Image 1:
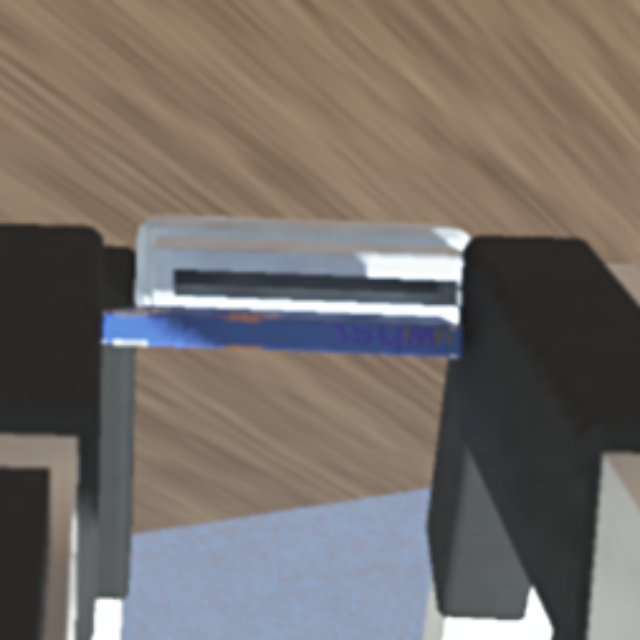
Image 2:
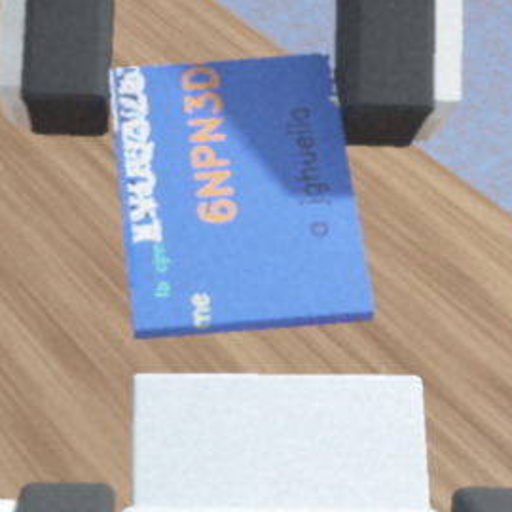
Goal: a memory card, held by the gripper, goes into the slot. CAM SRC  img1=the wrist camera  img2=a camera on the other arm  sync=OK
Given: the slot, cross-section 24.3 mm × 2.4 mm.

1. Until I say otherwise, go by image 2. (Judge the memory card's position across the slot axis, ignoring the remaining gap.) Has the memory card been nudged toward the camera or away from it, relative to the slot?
Toward it
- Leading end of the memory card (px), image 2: (253, 326)
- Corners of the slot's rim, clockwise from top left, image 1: (173, 268), (458, 279), (457, 308), (172, 296)
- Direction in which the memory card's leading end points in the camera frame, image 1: [0.18, 0.08, 0.98]
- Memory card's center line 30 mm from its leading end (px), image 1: (279, 333)
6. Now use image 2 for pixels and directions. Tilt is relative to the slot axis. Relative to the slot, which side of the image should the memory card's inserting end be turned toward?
Left
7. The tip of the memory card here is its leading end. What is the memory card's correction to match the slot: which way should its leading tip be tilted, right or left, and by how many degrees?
Left, 6 degrees
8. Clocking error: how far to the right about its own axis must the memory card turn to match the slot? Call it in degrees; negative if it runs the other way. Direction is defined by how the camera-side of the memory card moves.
0
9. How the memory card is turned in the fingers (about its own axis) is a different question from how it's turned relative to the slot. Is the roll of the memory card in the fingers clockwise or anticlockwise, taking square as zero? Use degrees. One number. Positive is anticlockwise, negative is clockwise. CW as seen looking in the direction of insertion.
0
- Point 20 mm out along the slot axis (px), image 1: (334, 312)
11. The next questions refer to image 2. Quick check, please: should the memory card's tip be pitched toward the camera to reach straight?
No
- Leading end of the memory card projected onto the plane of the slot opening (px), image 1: (289, 315)
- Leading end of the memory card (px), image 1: (293, 322)
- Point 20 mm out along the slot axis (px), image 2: (269, 205)
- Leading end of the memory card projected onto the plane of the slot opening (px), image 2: (254, 376)
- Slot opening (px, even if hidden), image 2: (273, 384)
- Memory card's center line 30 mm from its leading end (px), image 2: (220, 80)
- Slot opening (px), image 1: (314, 288)
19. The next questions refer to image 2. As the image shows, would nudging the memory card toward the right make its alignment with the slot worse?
No
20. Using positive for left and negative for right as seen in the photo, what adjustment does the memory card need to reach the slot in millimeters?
-1.9 mm
